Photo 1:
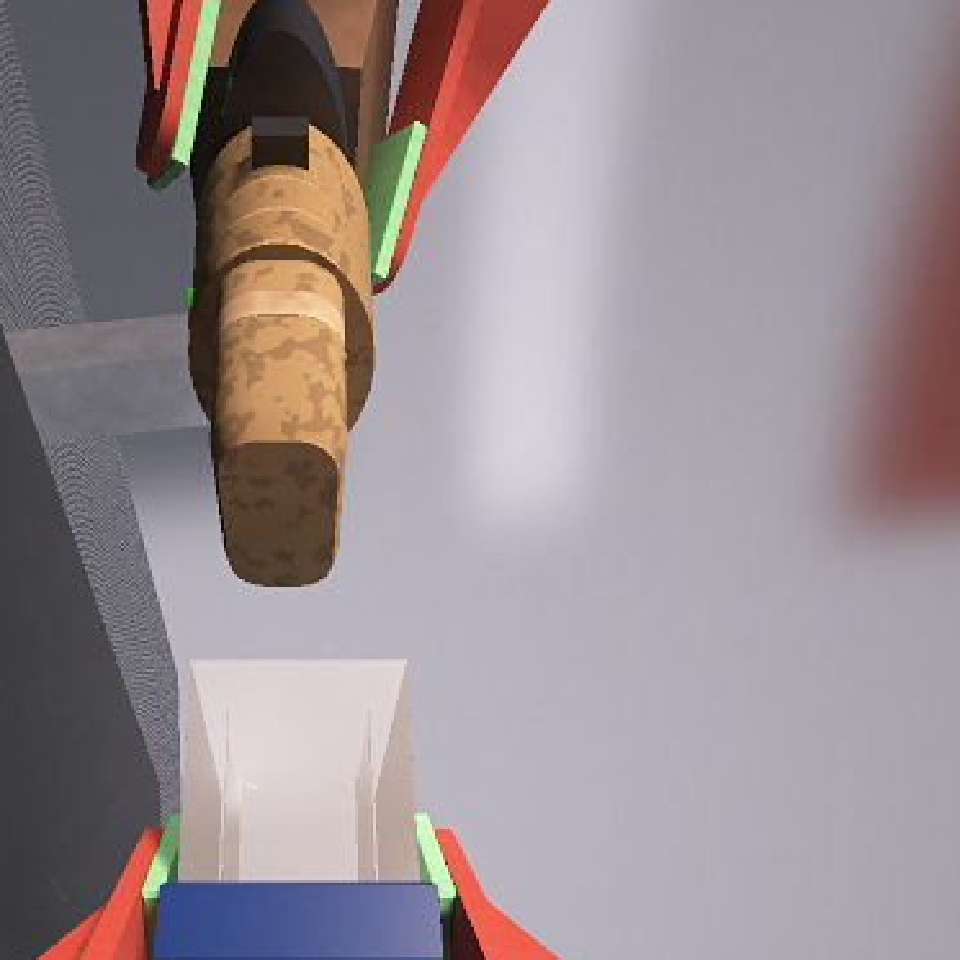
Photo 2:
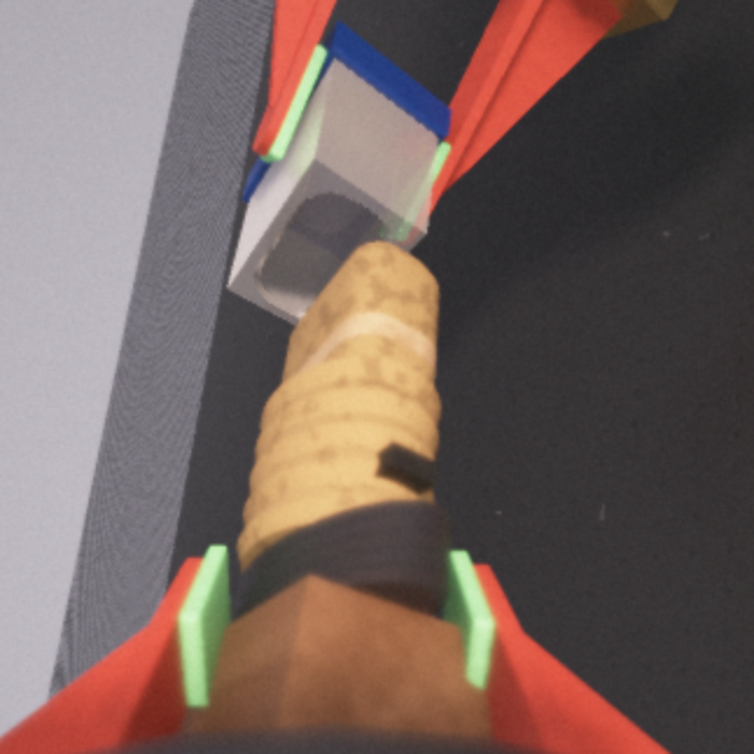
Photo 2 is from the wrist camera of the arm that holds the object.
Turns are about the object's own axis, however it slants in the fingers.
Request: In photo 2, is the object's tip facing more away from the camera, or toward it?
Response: away

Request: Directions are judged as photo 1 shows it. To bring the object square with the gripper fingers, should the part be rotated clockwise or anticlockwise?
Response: clockwise

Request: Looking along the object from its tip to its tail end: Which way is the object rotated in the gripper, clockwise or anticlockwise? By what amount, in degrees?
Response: anticlockwise, 31°

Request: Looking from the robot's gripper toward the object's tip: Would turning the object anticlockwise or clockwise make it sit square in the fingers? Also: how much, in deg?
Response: anticlockwise, 31°

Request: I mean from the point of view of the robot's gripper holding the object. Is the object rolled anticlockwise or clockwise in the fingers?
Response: clockwise
